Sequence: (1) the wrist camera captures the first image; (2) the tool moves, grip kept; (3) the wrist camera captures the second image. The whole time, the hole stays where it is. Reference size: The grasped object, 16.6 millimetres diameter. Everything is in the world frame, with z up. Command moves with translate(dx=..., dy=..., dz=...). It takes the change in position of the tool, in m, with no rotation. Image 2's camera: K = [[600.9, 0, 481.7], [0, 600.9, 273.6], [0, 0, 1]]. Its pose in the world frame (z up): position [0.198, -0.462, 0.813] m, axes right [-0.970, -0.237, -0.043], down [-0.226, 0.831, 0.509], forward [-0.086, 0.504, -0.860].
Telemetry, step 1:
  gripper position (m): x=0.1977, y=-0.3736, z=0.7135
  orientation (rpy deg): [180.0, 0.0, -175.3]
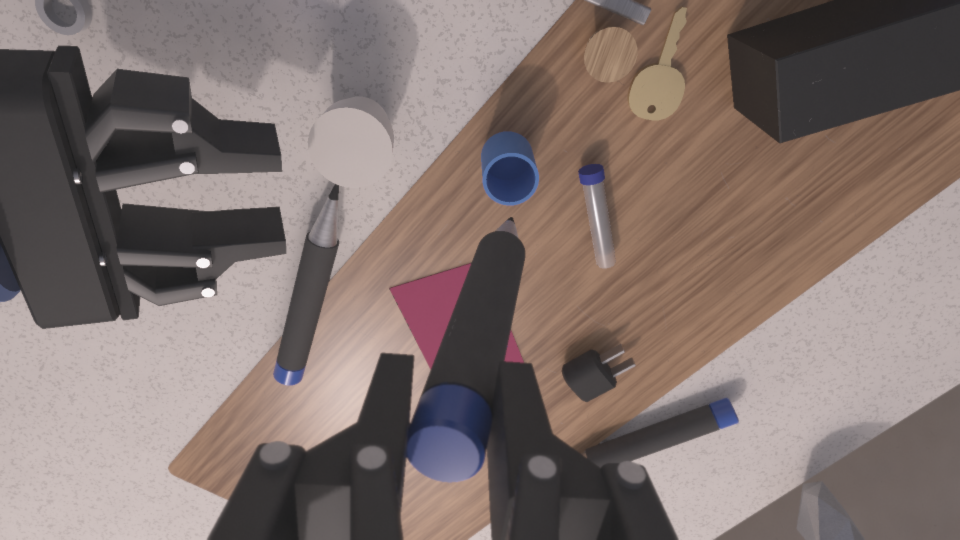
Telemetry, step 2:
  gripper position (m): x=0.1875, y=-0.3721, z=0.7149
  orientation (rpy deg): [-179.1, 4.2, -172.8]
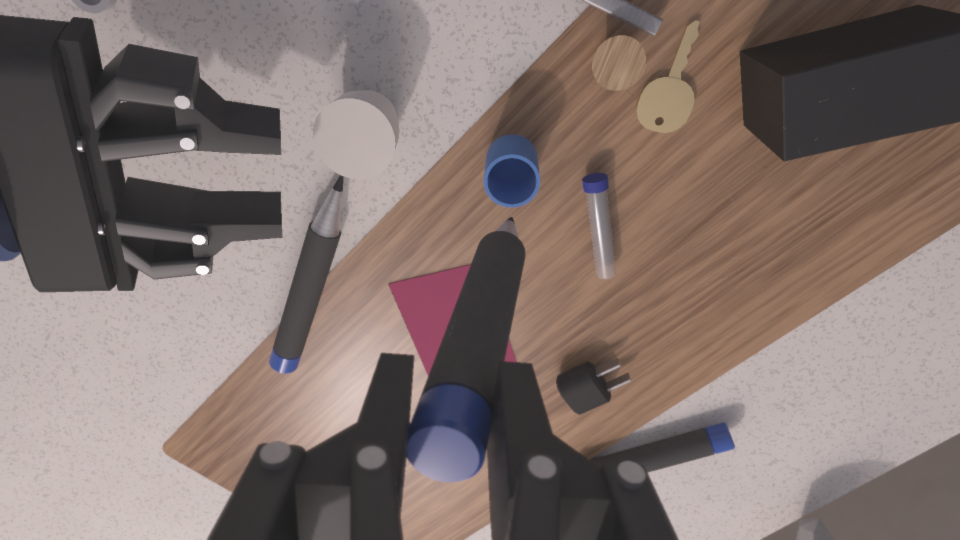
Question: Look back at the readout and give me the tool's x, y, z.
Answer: x=0.1875, y=-0.3721, z=0.7149
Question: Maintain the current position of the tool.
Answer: translate(dx=0.0000, dy=0.0000, dz=0.0000)
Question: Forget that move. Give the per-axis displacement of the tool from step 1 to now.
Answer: x=-0.0102, y=0.0015, z=0.0014
